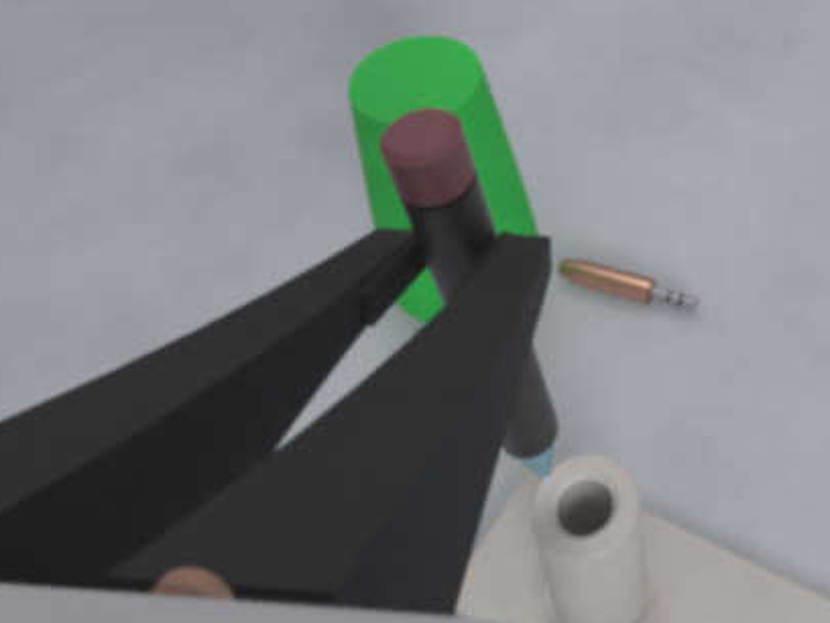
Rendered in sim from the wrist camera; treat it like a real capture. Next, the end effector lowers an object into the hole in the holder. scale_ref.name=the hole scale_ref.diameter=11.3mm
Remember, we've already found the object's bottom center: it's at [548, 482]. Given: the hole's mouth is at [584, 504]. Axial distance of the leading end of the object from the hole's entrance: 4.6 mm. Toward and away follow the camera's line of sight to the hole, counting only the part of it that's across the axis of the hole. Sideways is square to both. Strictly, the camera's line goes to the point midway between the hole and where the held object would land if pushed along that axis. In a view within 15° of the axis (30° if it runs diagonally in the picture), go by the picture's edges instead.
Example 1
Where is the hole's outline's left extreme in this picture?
[556, 514]

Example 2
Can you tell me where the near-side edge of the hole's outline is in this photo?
[590, 531]

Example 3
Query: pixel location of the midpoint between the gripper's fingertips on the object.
[467, 245]

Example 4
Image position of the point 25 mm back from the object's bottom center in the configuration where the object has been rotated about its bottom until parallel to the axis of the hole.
[532, 417]

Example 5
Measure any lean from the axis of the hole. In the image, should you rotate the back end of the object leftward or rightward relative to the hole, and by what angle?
Rightward, 3.1°

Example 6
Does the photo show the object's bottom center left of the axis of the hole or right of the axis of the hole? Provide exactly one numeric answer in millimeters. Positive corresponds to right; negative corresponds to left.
-5.8

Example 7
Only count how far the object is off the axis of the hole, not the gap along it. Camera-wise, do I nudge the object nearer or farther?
nearer

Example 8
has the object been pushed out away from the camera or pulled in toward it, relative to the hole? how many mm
pushed out away from the camera, 4.6 mm

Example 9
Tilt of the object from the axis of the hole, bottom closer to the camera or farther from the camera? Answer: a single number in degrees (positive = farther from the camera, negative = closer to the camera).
-1.3

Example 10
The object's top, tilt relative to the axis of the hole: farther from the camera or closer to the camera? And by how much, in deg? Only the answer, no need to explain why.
1.3° farther
